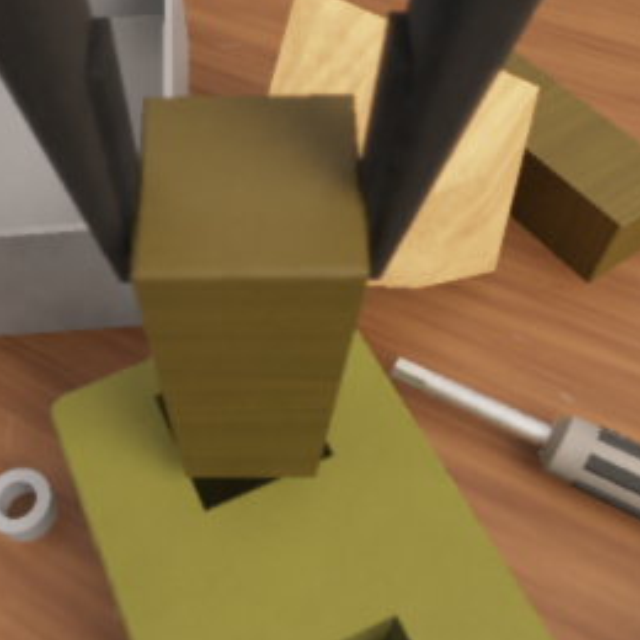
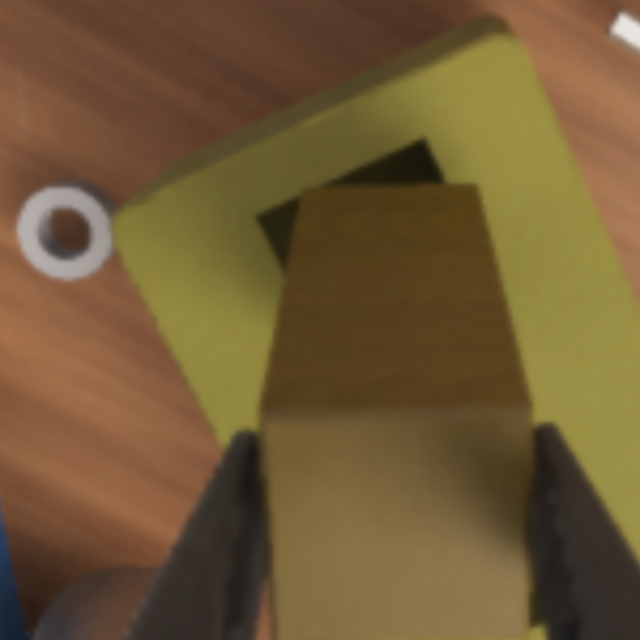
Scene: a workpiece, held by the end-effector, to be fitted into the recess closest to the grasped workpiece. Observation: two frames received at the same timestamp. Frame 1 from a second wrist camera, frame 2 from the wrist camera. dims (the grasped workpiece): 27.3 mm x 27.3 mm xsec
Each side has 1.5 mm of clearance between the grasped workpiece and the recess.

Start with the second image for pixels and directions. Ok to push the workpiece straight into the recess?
No. Swing the workpiece's rear end 2.7 degrees left and 5.2 degrees up in the image, pivoting on its tip. Roll it 24.1 degrees counterclockwise, as seen from its rear end. Shift the workpiece 2.1 mm left. Then push it straight in.
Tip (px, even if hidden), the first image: [250, 418]
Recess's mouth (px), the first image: [241, 424]
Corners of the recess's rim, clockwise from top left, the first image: [154, 396], [274, 346], [334, 455], [204, 511]
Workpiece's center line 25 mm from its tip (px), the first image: [249, 370]
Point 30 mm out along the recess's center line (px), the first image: [232, 355]
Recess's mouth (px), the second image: [379, 260]
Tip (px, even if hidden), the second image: [391, 266]
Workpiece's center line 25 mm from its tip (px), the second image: [393, 325]
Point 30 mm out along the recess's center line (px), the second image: [369, 312]
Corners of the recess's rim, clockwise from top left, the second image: [254, 215], [425, 136], [503, 305], [336, 378]
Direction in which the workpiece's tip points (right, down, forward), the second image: [0.00, -0.36, 0.93]
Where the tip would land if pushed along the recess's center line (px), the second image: [392, 261]
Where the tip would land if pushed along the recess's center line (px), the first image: [250, 425]
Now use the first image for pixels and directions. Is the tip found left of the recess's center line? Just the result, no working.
No
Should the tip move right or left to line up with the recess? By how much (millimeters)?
2.1 mm left
